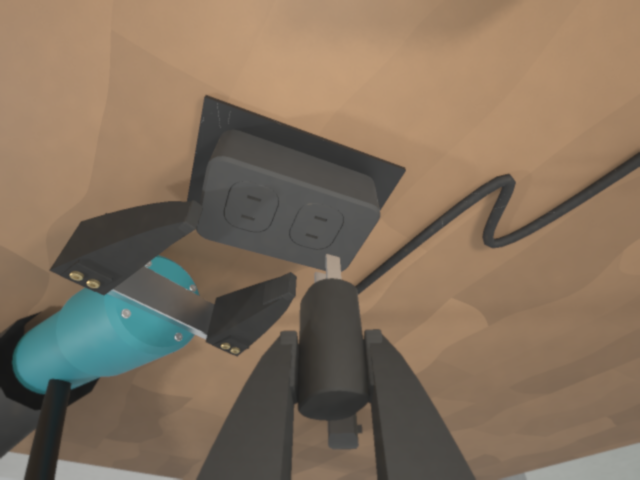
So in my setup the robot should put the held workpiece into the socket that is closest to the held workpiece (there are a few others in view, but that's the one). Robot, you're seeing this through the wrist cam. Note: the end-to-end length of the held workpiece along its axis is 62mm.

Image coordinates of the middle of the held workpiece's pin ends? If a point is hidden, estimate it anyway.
(326, 265)

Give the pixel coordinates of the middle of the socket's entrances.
(316, 227)

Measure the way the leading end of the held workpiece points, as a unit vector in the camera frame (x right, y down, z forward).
[-0.02, -0.70, 0.71]

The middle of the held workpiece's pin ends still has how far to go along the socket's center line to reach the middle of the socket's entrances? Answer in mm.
28.4 mm

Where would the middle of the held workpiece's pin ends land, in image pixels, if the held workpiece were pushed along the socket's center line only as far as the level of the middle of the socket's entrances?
(326, 224)

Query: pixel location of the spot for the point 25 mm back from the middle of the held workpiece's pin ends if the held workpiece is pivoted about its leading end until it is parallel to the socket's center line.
(327, 310)

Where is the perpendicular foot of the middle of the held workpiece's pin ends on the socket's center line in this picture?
(315, 268)

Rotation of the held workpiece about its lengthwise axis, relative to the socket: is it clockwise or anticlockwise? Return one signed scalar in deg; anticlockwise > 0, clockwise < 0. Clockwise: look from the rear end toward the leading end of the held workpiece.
-1.1

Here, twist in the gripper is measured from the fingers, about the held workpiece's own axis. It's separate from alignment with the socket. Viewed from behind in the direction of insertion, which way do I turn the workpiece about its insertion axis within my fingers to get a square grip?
Anticlockwise

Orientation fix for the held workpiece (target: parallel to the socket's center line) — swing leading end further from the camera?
Yes

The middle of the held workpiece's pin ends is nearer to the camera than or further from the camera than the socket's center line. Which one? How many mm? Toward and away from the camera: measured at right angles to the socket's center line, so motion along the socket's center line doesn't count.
Nearer, 2.2 mm

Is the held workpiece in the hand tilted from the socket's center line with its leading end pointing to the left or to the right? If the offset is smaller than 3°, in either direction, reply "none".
none

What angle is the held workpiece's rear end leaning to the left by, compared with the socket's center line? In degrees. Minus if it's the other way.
-1.3

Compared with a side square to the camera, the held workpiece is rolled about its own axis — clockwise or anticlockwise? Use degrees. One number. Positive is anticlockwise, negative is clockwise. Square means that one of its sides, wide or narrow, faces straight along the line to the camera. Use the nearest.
-25.0

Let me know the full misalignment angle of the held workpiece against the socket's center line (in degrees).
2.3°
